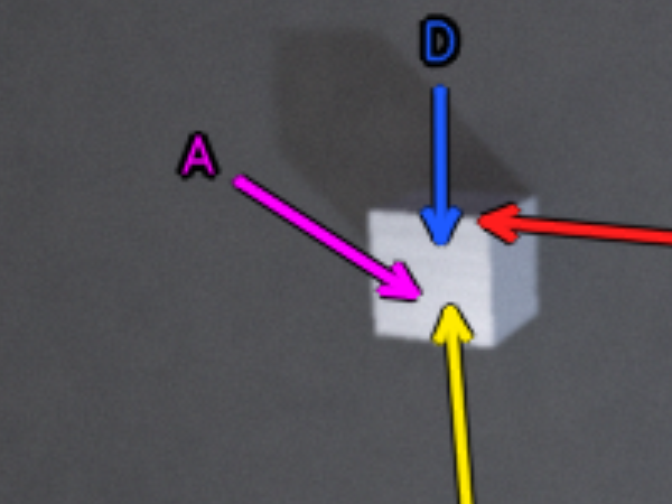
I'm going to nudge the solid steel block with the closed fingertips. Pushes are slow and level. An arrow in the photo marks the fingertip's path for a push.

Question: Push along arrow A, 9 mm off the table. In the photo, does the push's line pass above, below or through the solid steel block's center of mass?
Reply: Below it

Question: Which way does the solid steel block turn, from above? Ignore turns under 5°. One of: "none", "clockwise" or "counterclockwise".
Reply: counterclockwise
